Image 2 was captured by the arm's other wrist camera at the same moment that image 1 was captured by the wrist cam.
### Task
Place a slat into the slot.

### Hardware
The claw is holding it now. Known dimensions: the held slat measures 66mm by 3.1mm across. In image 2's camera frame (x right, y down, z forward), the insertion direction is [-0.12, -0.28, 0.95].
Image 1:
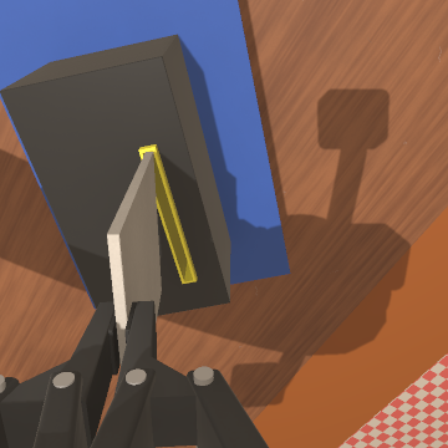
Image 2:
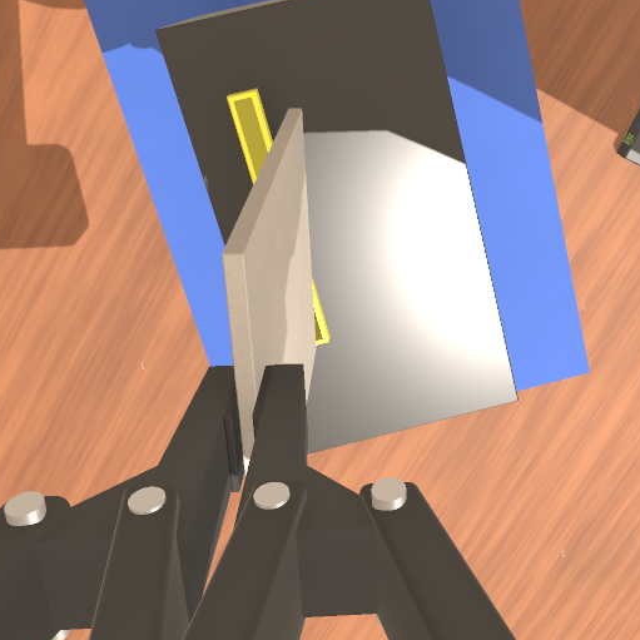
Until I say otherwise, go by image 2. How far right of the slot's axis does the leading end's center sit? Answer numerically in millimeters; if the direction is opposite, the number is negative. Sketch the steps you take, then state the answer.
Leading end at [303, 235], slot at [280, 225]
Gap along the axis ≈ 5.1 mm
Pushed straight in, it lands at [304, 228]
Its miss has a component of 24.3 px right
Scale that way ≈ 3.94 px/mm
Offset = 24.3 / 3.94 = 6.2 mm
So: 6.2
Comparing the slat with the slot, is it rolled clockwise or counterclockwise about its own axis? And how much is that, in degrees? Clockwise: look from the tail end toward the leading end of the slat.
13 degrees clockwise
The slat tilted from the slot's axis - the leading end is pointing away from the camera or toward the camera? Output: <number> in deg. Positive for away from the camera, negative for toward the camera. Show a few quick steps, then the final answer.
If it were straight, the slat would be seen about 18° from end-on
It's seen about 25° from end-on
Its tail end leans 25 - 18 = 7° away from the camera, so its leading end points toward the camera
So: -7
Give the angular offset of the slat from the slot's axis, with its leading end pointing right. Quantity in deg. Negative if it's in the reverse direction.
1
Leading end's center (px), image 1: [154, 224]
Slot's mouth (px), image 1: [169, 221]
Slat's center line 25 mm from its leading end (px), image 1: [147, 250]
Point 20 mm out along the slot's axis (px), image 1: [164, 244]
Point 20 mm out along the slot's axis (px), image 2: [272, 251]
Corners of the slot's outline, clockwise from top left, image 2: [233, 101], [251, 96], [323, 339], [306, 343]
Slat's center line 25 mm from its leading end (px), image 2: [291, 279]
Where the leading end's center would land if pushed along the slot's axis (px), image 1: [155, 219]
